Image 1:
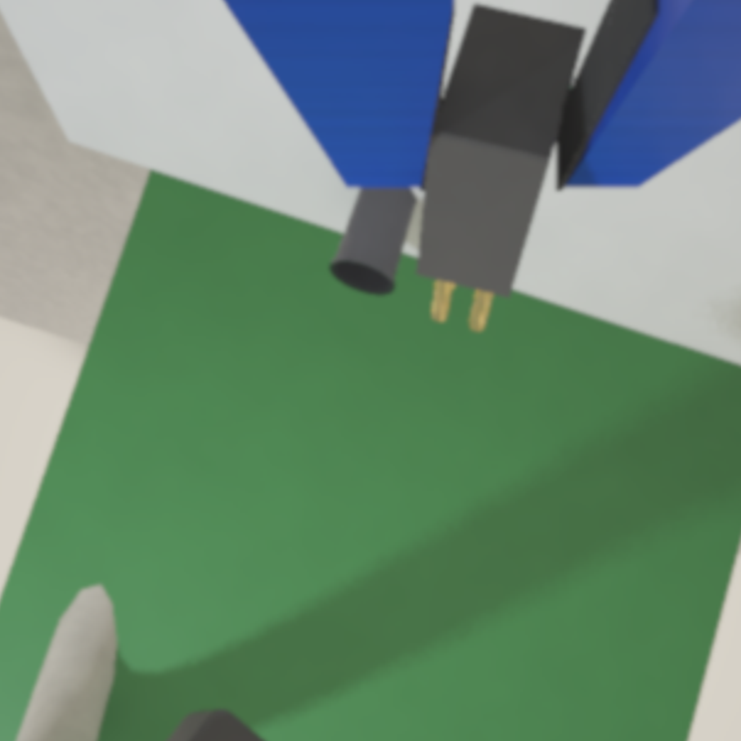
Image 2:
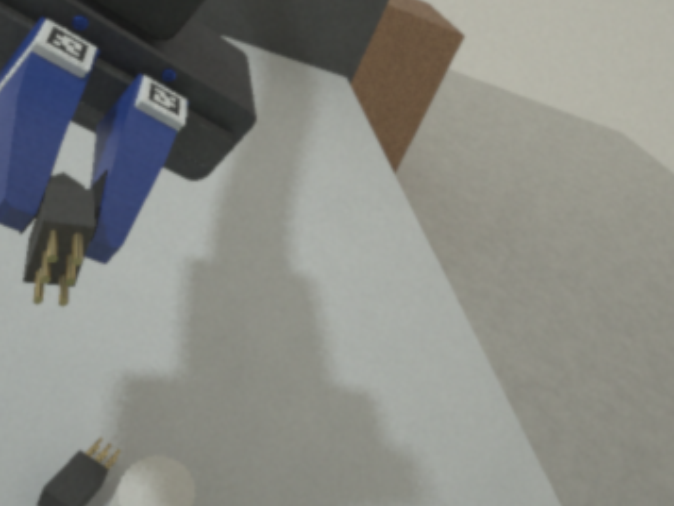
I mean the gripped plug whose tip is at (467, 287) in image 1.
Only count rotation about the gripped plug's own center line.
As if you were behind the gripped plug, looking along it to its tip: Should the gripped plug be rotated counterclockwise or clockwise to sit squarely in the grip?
counterclockwise

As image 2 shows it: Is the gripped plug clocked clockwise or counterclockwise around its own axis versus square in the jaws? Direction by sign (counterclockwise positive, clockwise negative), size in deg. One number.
16

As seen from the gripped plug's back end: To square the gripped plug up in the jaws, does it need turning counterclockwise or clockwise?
counterclockwise
